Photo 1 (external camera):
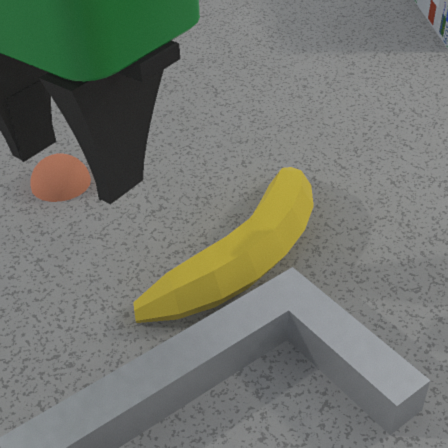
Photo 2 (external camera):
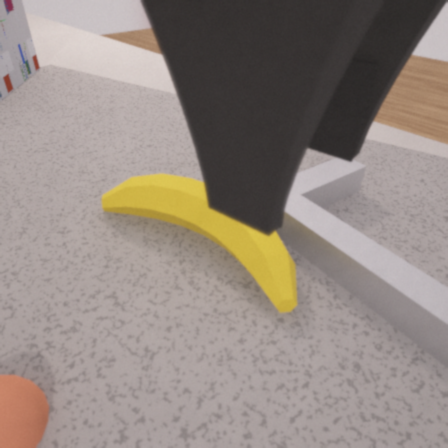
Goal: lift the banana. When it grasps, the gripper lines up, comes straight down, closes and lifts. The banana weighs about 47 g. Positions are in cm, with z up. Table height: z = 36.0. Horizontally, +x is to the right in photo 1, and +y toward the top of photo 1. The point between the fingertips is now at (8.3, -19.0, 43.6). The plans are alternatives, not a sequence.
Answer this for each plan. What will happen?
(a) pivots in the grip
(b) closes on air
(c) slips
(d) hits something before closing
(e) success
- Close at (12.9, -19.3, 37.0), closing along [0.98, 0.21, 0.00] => d
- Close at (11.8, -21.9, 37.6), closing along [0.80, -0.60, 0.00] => d
